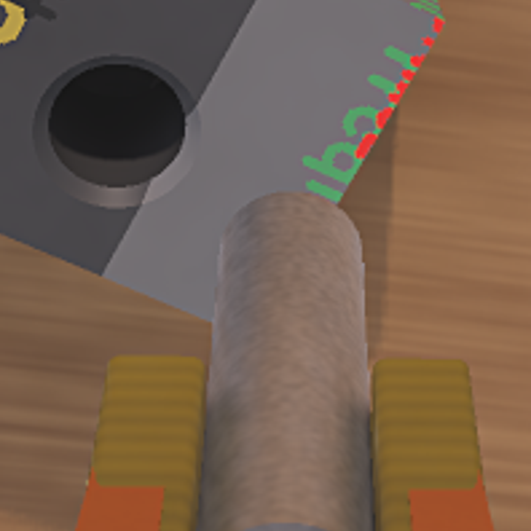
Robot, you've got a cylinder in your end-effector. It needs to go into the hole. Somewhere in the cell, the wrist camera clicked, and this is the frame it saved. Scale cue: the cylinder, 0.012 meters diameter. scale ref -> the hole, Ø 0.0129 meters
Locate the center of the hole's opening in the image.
[117, 132]
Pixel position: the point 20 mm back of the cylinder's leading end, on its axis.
[288, 381]
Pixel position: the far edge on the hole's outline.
[123, 193]
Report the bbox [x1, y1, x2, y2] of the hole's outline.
[48, 69, 185, 194]
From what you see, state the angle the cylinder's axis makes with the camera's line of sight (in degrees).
28.3°
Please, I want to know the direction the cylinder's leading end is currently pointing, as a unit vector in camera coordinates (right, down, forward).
[-0.04, -0.41, 0.91]
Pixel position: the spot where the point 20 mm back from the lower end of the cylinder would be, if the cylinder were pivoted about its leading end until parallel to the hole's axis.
[311, 380]
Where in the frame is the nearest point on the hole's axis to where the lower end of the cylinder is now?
[117, 257]
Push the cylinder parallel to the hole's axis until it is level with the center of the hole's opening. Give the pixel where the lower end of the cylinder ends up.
[270, 131]
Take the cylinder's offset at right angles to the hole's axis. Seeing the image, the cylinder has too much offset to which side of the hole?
The right
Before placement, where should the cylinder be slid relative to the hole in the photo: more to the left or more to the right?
It should be slid more to the left.
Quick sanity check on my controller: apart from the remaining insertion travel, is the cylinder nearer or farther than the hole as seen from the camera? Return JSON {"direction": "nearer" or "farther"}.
{"direction": "farther"}
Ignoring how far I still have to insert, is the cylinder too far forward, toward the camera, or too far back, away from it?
It's too far back.
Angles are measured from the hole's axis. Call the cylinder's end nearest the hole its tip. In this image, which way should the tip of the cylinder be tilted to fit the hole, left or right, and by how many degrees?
Left, 4.9 degrees
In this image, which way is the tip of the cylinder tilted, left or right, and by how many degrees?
Right, 4.9 degrees
